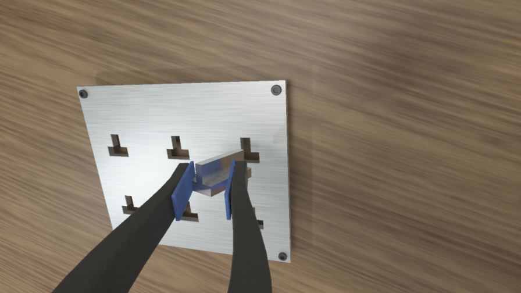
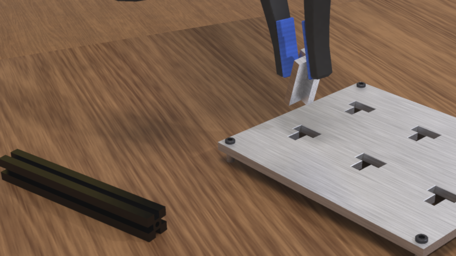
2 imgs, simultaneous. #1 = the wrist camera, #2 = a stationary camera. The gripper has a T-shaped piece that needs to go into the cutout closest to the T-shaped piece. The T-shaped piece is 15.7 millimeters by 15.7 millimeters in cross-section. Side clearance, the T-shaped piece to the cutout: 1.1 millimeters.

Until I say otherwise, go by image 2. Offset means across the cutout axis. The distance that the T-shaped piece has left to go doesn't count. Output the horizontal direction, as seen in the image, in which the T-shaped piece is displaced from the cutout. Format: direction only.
left

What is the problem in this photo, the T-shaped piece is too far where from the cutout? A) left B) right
A

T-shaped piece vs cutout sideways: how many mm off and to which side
4 mm, left

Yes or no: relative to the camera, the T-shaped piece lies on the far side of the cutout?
Yes

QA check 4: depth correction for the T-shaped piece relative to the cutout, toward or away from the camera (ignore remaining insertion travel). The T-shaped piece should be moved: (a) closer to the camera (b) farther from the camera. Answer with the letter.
a

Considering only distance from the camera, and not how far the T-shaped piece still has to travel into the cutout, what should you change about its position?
Move it closer to the camera

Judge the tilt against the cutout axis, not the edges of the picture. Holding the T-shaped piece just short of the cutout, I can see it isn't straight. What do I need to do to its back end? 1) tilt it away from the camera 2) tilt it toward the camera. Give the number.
1

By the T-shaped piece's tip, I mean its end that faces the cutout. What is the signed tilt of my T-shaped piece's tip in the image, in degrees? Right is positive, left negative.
-10°

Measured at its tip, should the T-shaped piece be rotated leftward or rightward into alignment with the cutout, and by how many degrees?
Rightward, 10°

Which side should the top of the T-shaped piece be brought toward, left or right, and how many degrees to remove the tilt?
Left, 10°
